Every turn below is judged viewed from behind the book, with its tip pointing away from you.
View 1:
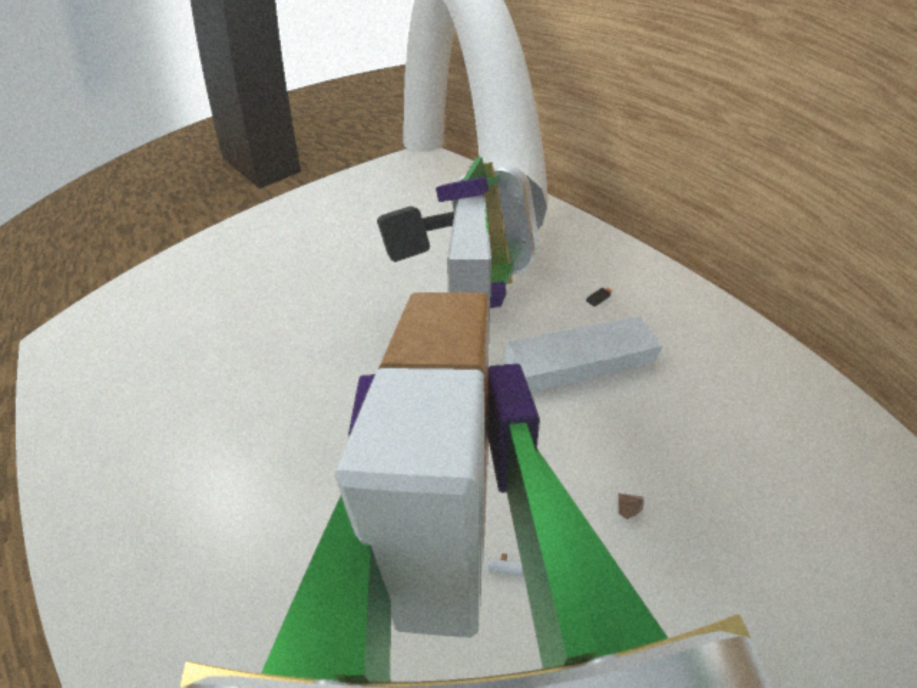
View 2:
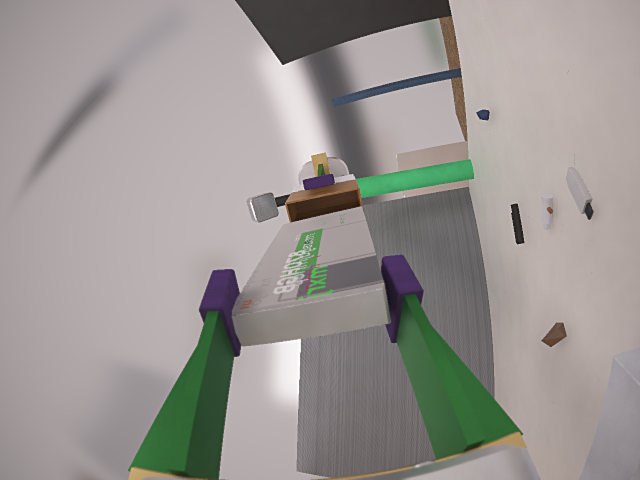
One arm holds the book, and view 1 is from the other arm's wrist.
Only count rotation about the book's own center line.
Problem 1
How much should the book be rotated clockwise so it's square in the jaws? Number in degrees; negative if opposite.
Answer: 11

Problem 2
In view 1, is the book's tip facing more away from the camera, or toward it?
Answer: Toward
